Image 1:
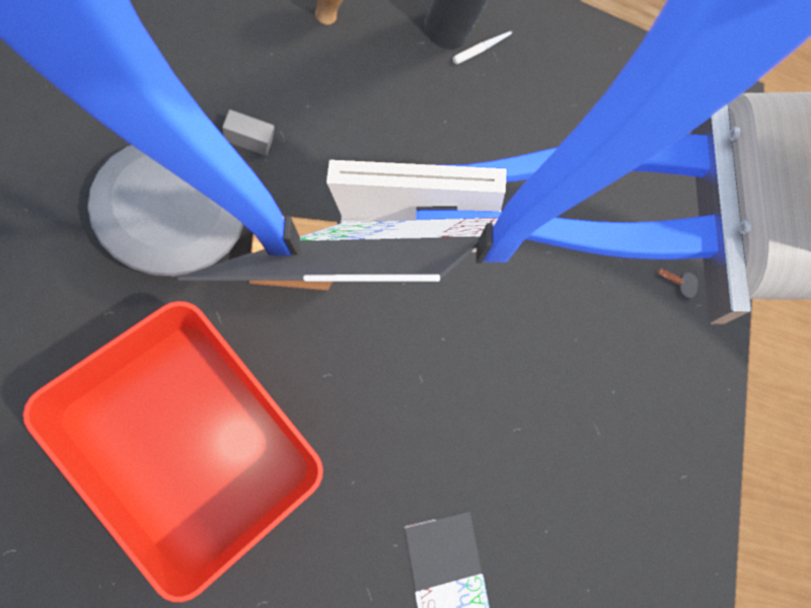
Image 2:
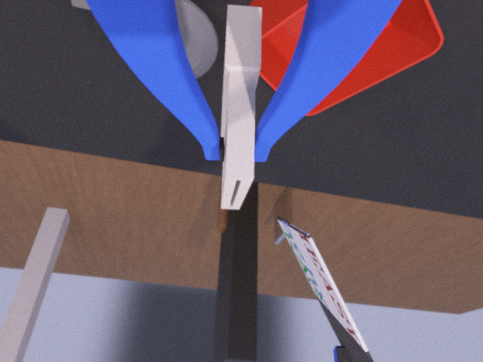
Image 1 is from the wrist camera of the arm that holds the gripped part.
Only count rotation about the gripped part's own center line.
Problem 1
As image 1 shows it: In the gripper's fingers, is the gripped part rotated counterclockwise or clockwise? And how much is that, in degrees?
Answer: Counterclockwise, 6°
